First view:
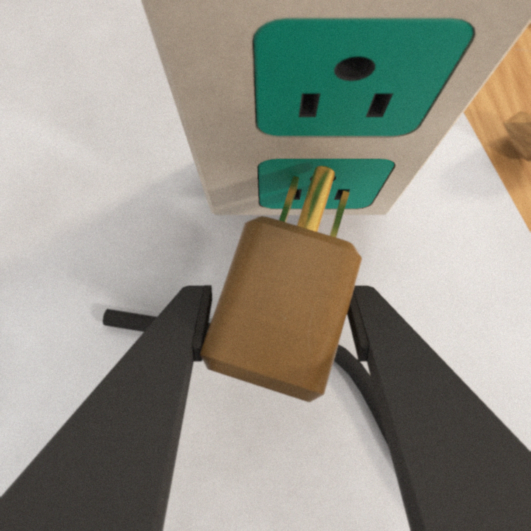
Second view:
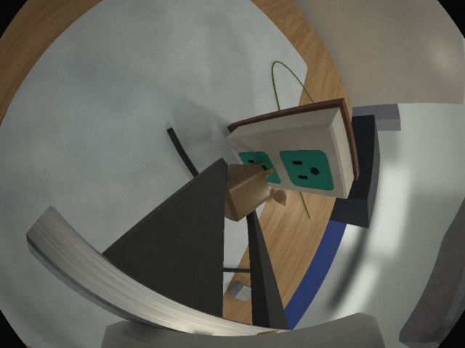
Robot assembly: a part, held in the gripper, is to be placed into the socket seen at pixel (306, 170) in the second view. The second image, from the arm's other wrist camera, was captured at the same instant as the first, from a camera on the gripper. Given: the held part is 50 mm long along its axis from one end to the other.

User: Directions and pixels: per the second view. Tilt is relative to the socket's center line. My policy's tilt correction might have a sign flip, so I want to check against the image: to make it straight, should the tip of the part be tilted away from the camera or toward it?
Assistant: The tip should be tilted toward the camera.

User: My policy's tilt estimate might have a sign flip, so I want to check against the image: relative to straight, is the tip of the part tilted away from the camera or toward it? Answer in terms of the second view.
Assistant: The tip is tilted away from the camera.

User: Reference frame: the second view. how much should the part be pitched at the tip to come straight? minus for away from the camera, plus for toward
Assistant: +12°

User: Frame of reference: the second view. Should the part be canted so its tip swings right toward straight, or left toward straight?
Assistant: Left

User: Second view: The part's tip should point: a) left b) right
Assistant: a

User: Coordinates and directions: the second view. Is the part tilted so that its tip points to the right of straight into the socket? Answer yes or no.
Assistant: yes

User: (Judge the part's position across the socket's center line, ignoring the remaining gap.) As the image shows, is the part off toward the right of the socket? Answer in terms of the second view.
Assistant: No

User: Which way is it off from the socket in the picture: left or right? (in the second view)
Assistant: Left

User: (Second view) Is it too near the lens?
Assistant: No

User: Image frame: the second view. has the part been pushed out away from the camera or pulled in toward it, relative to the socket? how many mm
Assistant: pushed out away from the camera, 25 mm
